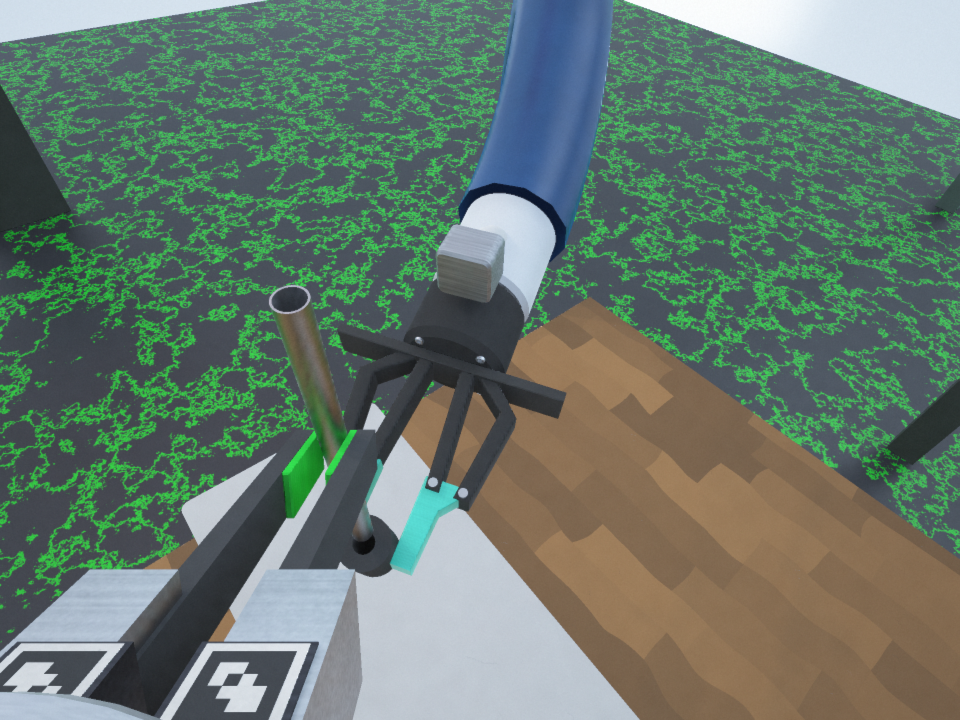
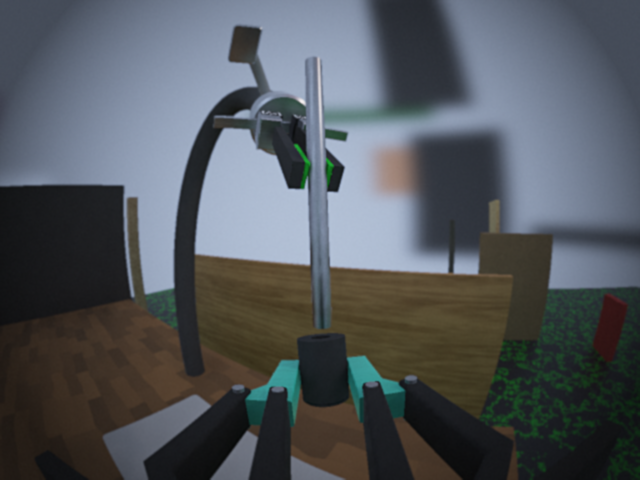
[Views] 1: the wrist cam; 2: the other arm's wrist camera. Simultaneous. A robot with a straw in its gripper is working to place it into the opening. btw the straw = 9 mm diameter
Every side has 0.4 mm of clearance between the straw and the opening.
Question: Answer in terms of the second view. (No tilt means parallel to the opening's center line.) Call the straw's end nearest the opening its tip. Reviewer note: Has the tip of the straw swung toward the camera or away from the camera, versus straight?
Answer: The tip has swung 13° away from the camera.
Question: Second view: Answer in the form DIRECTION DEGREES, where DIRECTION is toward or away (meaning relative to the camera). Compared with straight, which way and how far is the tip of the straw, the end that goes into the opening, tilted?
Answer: away 13
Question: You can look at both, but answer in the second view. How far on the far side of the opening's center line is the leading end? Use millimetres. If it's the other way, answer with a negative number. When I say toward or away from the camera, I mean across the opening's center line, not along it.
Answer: -3.8
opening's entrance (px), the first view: [363, 542]
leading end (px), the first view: [362, 531]
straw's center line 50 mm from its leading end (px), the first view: [345, 476]
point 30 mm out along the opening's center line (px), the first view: [349, 533]
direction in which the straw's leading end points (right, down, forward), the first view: [-0.05, 0.62, 0.78]
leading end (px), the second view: [322, 325]
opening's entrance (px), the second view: [320, 337]
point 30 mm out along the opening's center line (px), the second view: [315, 276]
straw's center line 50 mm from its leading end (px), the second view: [318, 218]
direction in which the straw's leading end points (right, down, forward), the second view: [0.03, 1.00, 0.01]
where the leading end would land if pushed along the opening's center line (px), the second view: [323, 338]
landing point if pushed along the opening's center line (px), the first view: [365, 533]
